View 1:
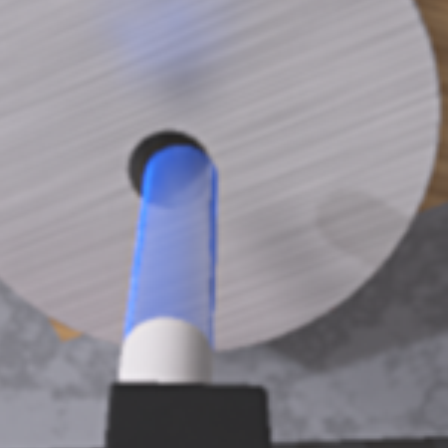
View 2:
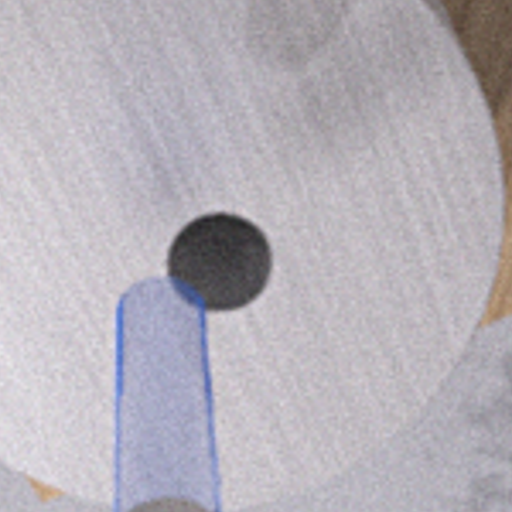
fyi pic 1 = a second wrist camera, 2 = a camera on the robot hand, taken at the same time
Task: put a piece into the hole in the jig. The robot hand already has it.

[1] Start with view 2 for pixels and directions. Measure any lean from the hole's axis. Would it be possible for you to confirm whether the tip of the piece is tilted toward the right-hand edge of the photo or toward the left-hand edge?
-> It is tilted toward the left-hand edge.

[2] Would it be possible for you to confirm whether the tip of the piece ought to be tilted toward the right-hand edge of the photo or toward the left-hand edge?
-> It ought to be tilted toward the right-hand edge.
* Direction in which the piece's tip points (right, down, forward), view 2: [-0.03, -0.66, 0.75]
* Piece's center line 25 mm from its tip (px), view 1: [175, 263]
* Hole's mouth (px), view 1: [169, 170]

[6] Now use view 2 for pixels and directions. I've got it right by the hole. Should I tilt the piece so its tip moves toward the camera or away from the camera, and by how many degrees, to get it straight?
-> Tip away from the camera, 2°

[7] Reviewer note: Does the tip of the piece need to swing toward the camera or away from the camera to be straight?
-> The tip needs to swing 2° away from the camera.
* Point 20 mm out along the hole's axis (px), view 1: [168, 227]
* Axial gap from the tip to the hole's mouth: 18.2 mm
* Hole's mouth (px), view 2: [219, 263]

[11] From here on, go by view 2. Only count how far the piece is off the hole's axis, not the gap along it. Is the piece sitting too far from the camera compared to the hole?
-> No

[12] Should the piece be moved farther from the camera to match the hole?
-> Yes
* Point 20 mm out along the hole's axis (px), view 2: [223, 334]

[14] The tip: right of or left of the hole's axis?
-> Left
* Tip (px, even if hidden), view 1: [182, 176]
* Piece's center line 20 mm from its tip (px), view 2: [163, 400]
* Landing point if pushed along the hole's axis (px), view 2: [161, 250]
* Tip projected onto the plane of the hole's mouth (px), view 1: [182, 127]
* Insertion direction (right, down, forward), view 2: [0.00, -0.63, 0.78]
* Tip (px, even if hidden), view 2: [160, 313]
